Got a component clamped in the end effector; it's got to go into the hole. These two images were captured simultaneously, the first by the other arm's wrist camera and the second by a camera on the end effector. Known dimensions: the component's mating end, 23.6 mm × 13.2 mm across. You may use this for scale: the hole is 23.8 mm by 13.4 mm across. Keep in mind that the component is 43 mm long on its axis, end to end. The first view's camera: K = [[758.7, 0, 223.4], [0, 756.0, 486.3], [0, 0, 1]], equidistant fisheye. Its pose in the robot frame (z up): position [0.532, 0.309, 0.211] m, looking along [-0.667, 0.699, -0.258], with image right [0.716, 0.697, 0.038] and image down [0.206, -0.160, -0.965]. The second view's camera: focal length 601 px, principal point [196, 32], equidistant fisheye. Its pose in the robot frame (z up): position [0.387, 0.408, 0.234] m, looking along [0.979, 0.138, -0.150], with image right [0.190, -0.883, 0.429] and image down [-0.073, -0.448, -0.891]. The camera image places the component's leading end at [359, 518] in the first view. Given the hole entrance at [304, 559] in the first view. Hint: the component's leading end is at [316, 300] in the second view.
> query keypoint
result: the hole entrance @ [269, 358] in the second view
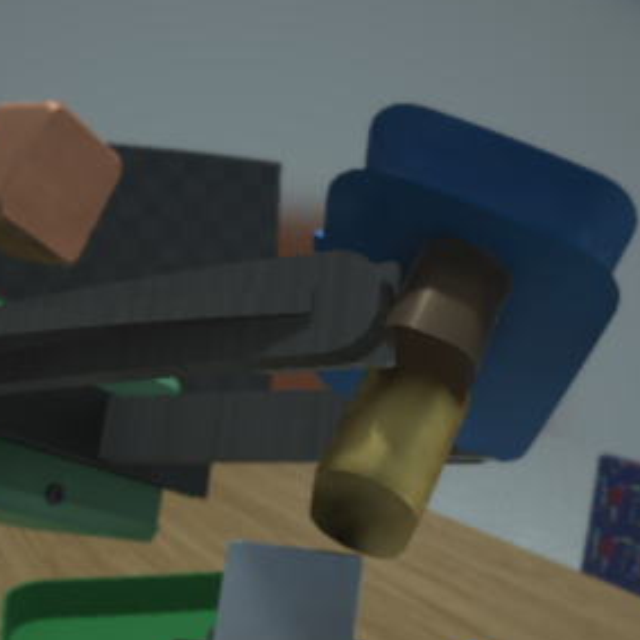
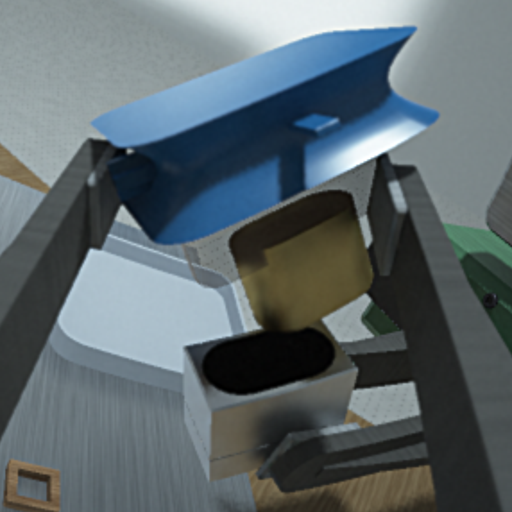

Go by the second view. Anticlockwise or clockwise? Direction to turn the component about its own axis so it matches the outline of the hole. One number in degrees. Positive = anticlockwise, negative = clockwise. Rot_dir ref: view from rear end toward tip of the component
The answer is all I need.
-4

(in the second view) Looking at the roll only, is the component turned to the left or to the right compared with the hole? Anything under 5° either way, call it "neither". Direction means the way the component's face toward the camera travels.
neither

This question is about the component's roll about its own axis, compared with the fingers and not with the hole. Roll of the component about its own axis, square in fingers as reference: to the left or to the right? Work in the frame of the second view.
right

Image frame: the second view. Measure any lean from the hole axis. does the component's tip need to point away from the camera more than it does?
yes

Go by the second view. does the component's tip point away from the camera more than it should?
no

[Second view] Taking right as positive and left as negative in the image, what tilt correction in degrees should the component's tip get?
-20°

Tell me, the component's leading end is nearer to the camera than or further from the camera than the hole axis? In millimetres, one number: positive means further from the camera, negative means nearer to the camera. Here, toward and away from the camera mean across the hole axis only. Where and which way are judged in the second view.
+11.9

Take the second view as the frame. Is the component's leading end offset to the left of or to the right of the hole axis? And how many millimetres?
right, 6.7 mm

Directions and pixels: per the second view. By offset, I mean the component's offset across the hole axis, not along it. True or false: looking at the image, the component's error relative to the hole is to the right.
True
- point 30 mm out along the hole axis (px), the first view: [330, 350]
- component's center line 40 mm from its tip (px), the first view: [466, 283]
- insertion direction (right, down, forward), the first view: [-0.15, 0.97, -0.18]
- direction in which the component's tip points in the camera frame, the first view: [-0.46, 0.82, -0.34]
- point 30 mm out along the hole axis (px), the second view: [283, 220]
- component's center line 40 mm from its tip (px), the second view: [253, 97]
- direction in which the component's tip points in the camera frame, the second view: [0.31, 0.95, 0.07]
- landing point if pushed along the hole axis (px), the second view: [313, 316]
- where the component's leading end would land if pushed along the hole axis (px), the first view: [355, 554]

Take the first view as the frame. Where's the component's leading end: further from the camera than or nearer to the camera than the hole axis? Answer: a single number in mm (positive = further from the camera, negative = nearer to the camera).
-12.2

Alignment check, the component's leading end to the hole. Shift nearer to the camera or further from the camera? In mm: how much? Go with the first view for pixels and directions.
further, 12.2 mm

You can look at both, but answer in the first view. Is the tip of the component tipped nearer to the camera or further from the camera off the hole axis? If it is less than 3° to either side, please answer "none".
nearer

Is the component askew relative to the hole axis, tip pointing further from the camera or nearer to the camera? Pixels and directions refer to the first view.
nearer

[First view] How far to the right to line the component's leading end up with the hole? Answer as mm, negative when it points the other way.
-6.2

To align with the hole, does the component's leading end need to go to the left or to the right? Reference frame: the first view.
left
